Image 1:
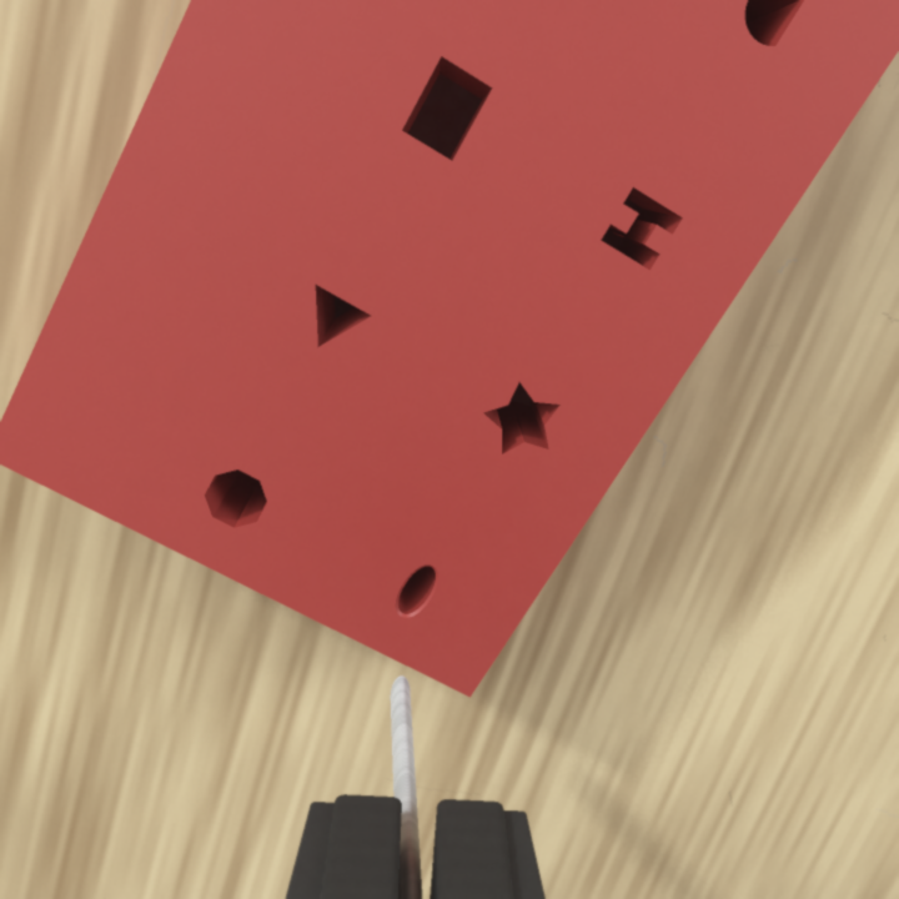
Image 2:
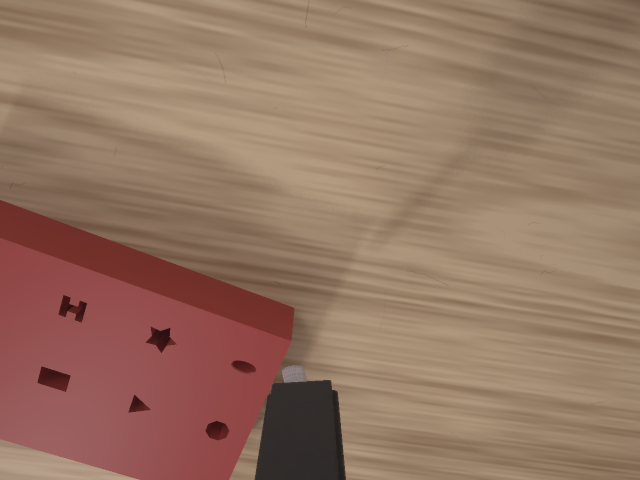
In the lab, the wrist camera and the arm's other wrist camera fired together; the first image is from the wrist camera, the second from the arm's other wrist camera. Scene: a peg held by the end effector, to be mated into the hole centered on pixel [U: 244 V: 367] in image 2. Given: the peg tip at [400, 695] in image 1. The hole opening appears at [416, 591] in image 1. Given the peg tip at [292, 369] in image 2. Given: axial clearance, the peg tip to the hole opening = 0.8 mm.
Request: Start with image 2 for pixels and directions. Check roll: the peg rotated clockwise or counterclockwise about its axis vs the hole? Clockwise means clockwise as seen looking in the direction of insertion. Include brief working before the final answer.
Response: Across its tip, its midline runs from [282, 371] to [303, 367]
Matched to the hole, that would run from [283, 366] to [302, 372]
So it's rolled about 26° counterclockwise
So: counterclockwise
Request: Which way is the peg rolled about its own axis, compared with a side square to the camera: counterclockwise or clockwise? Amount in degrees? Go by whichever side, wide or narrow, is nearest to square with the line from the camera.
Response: clockwise, 8°
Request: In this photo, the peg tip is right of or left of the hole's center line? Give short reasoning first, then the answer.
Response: Tip at [292, 369], hole at [244, 367]
Gap along the axis ≈ 0.8 mm
Pushed straight in, it lands at [292, 368]
Its miss has a component of 48.2 px right
Scale that way ≈ 3.01 px/mm
Offset = 48.2 / 3.01 = 16.0 mm
So: right
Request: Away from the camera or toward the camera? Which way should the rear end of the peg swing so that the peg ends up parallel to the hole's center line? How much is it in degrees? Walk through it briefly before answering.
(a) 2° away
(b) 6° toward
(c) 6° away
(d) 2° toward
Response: Tip at [292, 369]
10 mm back along its center line: [297, 386]
If it were straight, that would be at [291, 388]
The difference has a component of 3.1 px toward the camera
At about 2.76 px/mm, that's 3.1 / 2.76 = 1.1 mm
Its rear end leans asin(1.1 / 10) = 6° that way, so its tip points away from the camera
So: c
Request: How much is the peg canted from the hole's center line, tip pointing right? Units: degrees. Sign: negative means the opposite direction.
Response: -9
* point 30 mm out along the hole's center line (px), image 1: [412, 714]
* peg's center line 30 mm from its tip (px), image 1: [409, 877]
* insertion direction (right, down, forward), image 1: [-0.02, -0.30, 0.95]
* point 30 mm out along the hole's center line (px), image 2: [226, 435]
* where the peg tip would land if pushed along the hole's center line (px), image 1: [400, 692]
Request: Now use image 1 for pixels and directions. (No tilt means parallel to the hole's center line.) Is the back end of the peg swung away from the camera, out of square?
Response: Yes
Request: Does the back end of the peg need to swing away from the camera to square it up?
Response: No
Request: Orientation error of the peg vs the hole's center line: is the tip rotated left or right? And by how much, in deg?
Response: left, 4°
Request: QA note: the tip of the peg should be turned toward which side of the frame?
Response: Right
